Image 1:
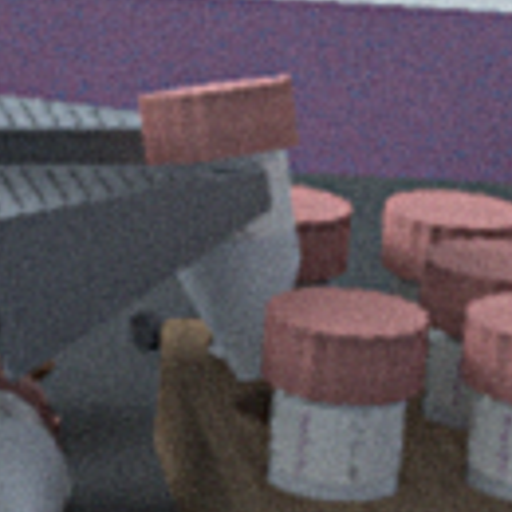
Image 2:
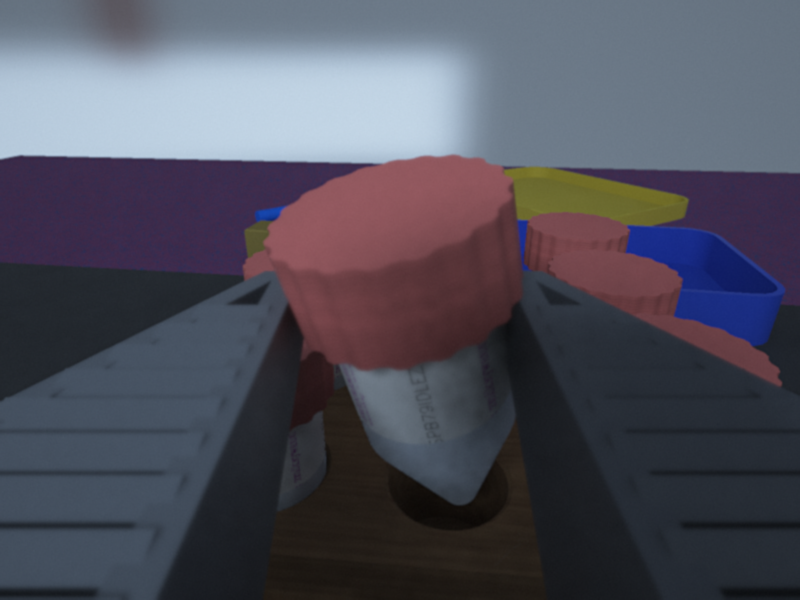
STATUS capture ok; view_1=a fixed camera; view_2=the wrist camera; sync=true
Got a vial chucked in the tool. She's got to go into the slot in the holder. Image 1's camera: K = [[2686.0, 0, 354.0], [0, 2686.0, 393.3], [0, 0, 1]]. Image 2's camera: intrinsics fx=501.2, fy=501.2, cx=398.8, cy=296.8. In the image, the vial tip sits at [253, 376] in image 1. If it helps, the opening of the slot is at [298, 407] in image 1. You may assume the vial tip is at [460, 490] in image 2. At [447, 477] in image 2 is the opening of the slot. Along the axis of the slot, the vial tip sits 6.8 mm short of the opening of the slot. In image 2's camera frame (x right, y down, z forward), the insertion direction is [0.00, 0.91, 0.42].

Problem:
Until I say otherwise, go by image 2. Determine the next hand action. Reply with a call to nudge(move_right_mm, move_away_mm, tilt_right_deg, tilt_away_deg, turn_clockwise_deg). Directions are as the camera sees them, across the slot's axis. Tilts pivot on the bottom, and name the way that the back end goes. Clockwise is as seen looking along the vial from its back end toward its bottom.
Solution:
nudge(-2.5, 9.7, 11, 11, 0)
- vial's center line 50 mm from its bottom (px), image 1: [218, 119]
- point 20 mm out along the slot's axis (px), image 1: [306, 309]
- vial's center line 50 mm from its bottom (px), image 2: [397, 249]
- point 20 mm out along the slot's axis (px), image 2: [452, 395]
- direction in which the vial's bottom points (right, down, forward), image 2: [0.22, 0.81, 0.55]
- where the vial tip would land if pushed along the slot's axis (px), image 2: [458, 517]
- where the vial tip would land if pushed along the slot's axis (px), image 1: [250, 409]
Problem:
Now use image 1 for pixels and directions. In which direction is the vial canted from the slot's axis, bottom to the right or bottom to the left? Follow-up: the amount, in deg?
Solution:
right, 12°
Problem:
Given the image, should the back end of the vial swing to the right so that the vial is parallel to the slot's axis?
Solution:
yes
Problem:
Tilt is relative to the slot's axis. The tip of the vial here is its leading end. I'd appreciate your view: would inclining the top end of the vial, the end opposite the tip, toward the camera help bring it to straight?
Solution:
Yes
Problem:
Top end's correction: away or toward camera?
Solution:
toward
